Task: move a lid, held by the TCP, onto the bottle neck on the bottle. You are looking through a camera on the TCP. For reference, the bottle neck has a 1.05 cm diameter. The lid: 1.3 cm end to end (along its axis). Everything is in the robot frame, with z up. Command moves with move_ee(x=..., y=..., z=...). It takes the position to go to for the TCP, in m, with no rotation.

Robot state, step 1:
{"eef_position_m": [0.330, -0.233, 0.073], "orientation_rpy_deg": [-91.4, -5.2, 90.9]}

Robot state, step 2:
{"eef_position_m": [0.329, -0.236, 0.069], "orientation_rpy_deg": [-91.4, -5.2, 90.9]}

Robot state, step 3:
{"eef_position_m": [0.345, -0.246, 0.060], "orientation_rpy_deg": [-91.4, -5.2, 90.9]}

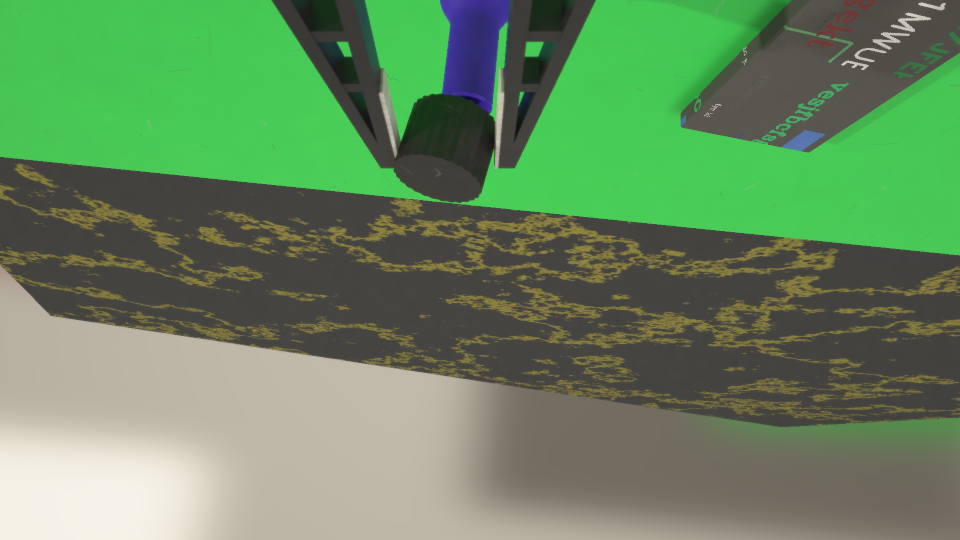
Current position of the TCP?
[0.345, -0.246, 0.060]
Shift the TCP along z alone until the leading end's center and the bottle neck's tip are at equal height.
move_ee(x=0.345, y=-0.246, z=0.052)
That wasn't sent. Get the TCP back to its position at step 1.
move_ee(x=0.330, y=-0.233, z=0.073)
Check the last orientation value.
[-91.4, -5.2, 90.9]
